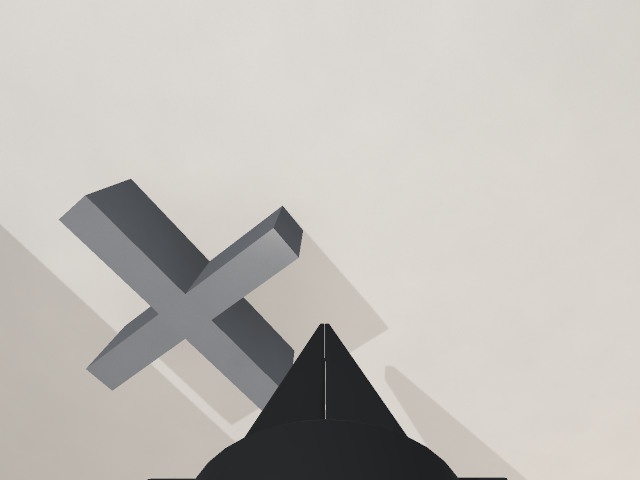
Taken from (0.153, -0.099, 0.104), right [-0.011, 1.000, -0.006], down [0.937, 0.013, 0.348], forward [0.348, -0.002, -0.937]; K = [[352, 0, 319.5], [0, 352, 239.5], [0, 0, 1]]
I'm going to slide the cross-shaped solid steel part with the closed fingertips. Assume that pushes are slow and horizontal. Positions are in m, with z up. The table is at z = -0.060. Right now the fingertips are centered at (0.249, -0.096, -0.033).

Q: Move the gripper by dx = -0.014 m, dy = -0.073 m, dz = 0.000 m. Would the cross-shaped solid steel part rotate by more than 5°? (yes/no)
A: no
